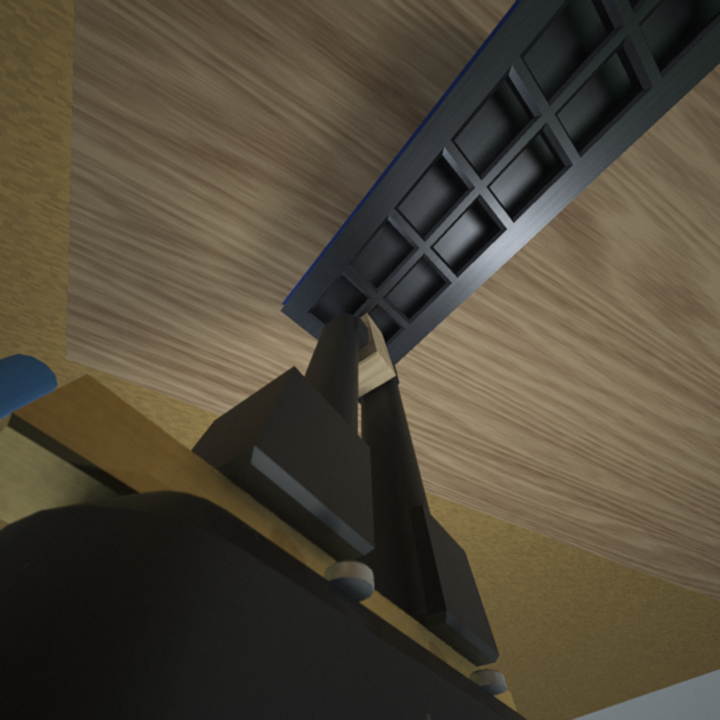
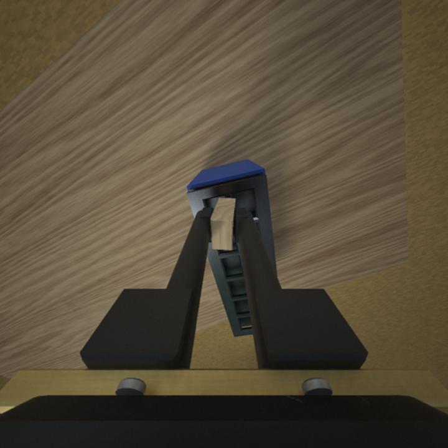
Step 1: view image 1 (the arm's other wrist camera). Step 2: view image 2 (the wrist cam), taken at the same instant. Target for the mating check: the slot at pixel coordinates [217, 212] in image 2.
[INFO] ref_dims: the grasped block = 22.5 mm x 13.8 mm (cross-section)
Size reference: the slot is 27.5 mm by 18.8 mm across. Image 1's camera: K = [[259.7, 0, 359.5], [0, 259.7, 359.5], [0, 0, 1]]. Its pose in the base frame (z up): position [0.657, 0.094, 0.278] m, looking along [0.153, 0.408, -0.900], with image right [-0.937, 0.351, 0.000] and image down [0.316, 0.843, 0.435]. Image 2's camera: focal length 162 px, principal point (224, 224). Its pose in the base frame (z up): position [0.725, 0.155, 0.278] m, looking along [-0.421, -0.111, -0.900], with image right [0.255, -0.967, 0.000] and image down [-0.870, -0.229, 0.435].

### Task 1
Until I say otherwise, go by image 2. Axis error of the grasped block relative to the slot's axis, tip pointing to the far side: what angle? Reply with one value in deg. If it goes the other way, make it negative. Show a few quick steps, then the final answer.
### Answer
Tip at (227, 210)
30 mm back along its center line: (223, 225)
If it were straight, that would be at (227, 225)
The difference has a component of 0.6 px to the far side
At about 1.26 px/mm, that's 0.6 / 1.26 = 0.5 mm
Its tail end leans asin(0.5 / 30) = 1° that way, so its tip points to the near side
Answer: -1
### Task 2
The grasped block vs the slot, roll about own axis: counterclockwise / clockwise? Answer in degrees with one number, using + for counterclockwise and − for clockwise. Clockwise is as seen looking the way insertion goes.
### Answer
-13
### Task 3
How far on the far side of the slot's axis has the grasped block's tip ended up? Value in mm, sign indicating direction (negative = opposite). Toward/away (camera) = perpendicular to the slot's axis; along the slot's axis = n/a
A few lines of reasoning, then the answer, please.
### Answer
Image 2: tip at (227, 210), slot at (217, 212)
Image 1: tip at (356, 334), slot at (372, 335)
Let g be the gap along the axis, d the offset away from image 2's camera, and s the offset to the right in image 2
s ≈ 8.3 mm
In image 2 it looks -2.5 mm out along the axis: 0.37 g + 0.93 d - 0.07 s = -2.5
In image 1 it looks -1.9 mm out along the axis: 0.35 g - 0.41 d - 0.84 s = -1.9
Solving: g = 8.2 mm, d = -5.3 mm
Answer: -5.3
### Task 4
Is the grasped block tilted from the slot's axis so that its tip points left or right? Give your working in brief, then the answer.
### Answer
Tip at (227, 210)
30 mm back along its center line: (223, 225)
If it were straight, that would be at (227, 225)
The difference has a component of 4.1 px left
At about 1.41 px/mm, that's 4.1 / 1.41 = 2.9 mm
Its tail end leans asin(2.9 / 30) = 6° that way, so its tip points right
Answer: Right
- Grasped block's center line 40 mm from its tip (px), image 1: (362, 374)
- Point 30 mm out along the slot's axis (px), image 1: (375, 357)
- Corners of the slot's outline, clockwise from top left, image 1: (377, 307), (401, 329), (368, 361), (345, 341)
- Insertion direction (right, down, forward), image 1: [0.00, -0.44, 0.90]
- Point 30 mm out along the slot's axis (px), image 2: (216, 226)
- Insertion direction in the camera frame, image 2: [0.00, -0.44, 0.90]
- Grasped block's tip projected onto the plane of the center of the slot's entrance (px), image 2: (227, 207)
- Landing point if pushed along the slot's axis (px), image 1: (357, 329)
